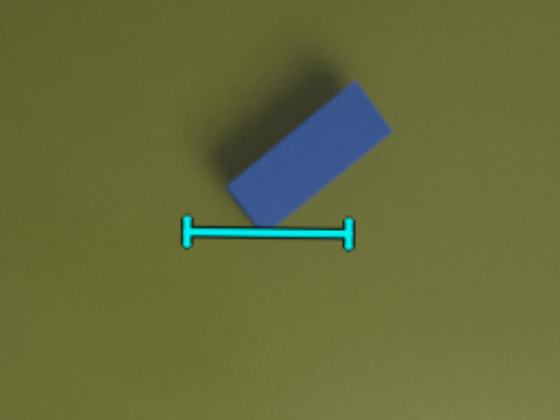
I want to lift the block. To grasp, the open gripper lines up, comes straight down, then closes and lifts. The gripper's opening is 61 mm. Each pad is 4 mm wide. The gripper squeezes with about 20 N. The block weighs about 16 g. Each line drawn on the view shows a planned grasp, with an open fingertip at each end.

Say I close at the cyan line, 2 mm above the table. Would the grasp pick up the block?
No.
